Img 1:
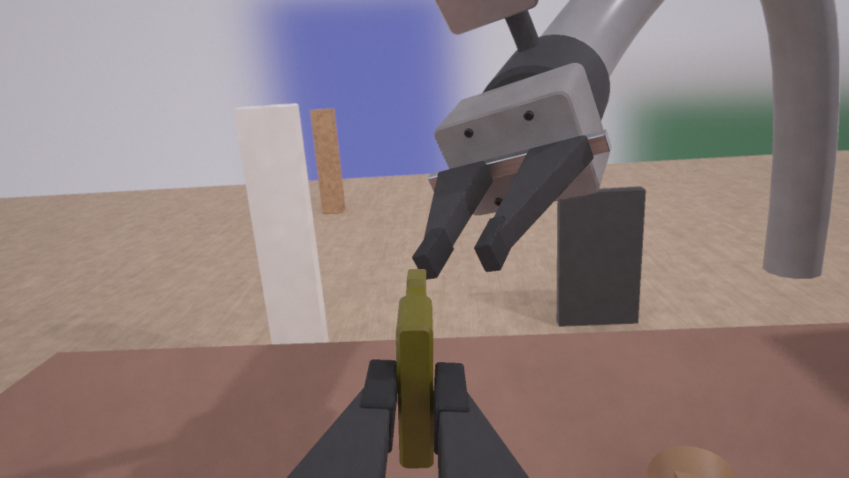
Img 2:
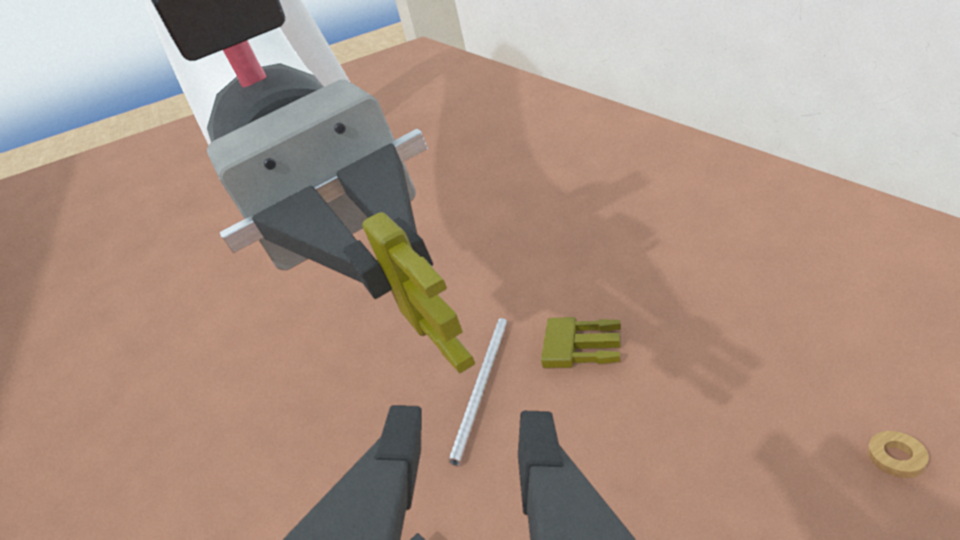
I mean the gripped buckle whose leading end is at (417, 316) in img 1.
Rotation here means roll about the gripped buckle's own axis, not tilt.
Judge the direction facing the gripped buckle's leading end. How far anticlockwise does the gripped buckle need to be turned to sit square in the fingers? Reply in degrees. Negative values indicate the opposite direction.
3
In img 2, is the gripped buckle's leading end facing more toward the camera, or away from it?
toward
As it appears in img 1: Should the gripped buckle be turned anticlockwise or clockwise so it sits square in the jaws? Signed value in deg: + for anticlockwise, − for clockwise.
-3
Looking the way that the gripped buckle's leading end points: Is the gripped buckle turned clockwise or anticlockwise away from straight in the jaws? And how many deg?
3 degrees anticlockwise
